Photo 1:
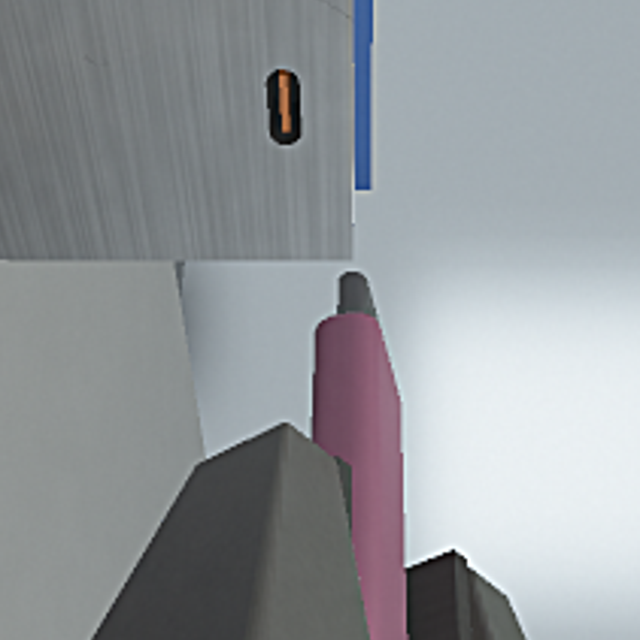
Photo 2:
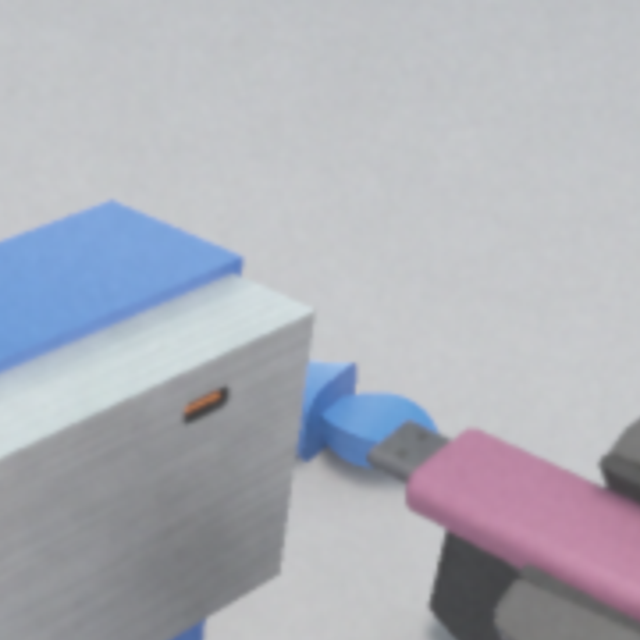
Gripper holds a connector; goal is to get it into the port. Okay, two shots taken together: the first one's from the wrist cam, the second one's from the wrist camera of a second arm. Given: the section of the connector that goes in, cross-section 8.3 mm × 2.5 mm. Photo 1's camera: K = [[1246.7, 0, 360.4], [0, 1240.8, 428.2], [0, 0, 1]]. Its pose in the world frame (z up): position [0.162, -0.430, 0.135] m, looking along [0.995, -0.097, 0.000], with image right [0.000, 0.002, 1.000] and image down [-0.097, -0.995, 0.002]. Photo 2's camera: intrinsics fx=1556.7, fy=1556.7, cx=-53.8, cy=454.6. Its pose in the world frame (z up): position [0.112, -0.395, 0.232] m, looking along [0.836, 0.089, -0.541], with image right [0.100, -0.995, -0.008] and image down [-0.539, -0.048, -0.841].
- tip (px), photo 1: x=359, y=304
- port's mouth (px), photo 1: x=284, y=108
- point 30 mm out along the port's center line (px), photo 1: x=269, y=326
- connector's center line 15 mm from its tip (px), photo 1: x=359, y=440
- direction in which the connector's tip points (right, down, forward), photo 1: [0.00, -0.78, 0.63]
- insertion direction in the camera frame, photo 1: [0.00, -0.78, 0.63]
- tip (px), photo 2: x=388, y=441
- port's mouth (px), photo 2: x=206, y=405
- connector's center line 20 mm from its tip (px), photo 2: x=541, y=517
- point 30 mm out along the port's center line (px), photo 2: x=397, y=505
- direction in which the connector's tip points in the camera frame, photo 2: [-0.64, -0.41, 0.65]
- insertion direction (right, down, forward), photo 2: [-0.64, -0.41, 0.65]
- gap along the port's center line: 27.3 mm
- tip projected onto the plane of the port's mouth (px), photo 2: x=211, y=354
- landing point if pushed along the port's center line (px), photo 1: x=360, y=108
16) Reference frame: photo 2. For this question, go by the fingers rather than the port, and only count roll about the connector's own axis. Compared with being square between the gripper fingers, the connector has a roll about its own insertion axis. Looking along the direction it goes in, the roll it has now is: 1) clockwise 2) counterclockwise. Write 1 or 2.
1
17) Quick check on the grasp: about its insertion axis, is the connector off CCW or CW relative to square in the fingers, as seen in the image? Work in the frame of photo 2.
CW
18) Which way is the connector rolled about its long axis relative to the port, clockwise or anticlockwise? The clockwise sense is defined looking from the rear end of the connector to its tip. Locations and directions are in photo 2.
anticlockwise
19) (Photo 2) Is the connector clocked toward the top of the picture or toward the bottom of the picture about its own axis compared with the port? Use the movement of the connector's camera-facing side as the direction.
down
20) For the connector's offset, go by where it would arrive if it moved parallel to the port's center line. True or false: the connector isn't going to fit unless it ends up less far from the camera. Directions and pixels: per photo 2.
False
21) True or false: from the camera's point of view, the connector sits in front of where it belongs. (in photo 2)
True
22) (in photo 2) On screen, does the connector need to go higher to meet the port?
No
